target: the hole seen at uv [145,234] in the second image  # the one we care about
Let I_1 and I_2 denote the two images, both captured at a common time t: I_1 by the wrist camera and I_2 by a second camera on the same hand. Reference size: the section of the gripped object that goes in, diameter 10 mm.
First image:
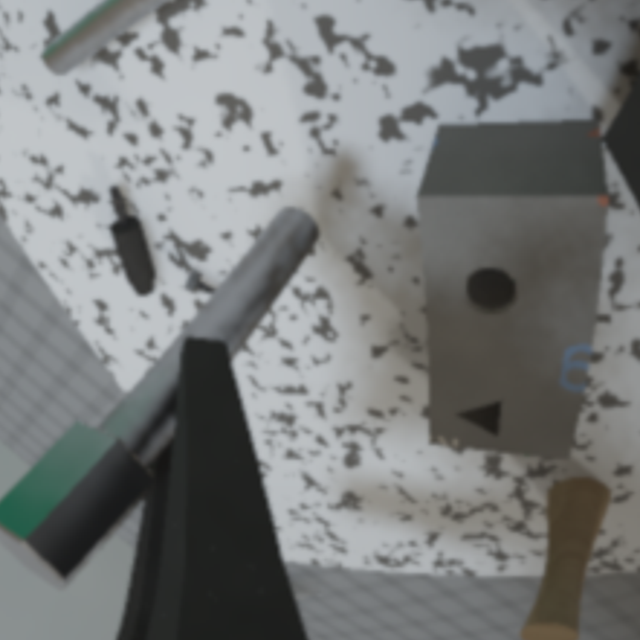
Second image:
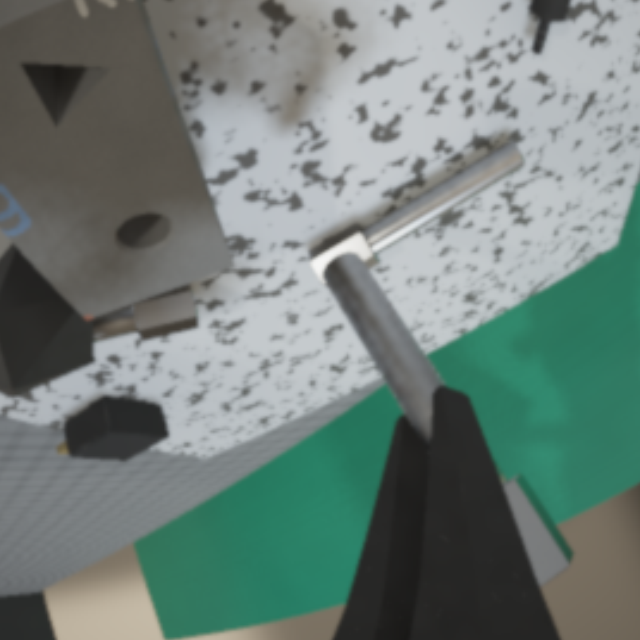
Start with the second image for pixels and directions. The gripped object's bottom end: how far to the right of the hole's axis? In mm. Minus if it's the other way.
+36.7
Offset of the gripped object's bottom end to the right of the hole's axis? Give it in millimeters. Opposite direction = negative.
+36.7
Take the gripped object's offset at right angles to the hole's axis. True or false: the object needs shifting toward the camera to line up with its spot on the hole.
True
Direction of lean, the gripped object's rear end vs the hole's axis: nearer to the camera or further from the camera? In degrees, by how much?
1 degree nearer
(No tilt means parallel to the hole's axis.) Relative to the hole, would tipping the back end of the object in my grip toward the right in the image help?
No
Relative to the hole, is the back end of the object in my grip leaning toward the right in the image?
Yes
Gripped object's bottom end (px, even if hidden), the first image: x=298, y=224
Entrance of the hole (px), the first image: x=490, y=291
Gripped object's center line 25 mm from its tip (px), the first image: x=236, y=308
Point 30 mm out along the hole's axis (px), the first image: x=465, y=402
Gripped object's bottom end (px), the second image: x=338, y=263
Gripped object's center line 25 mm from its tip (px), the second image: x=395, y=352
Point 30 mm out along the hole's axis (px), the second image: x=178, y=368
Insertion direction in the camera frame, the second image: [-0.36, -0.77, 0.53]
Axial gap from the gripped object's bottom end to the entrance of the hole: 9.3 mm
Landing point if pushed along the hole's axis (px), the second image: x=324, y=232
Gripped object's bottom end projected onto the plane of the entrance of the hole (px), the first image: x=313, y=199
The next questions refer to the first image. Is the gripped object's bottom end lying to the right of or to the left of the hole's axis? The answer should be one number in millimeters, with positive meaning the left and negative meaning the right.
+42.3
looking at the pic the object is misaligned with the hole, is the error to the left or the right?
to the left
